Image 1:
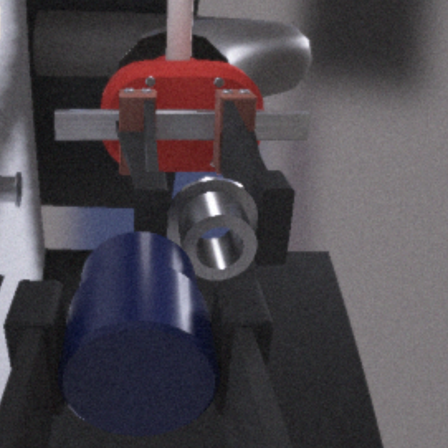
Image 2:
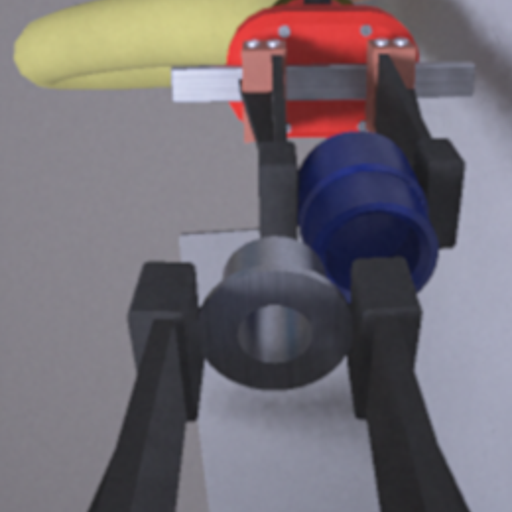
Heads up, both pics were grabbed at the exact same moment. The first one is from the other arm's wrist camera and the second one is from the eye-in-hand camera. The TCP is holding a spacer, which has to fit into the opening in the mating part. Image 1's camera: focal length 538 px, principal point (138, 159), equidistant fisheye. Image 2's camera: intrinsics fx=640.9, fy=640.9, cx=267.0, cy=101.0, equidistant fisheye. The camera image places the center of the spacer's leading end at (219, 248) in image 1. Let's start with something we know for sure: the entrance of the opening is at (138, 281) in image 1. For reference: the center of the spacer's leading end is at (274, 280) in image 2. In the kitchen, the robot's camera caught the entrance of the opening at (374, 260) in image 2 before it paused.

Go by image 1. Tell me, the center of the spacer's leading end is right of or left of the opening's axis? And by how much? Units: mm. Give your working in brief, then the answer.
Leading end at (219, 248), opening at (138, 281)
Gap along the axis ≈ 11.7 mm
Pushed straight in, it lands at (225, 270)
Its miss has a component of 88.0 px right
Scale that way ≈ 3.82 px/mm
Offset = 88.0 / 3.82 = 23.0 mm
So: right, 23.0 mm
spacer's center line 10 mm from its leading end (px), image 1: (215, 232)
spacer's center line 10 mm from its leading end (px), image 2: (274, 309)
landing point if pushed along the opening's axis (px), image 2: (273, 251)
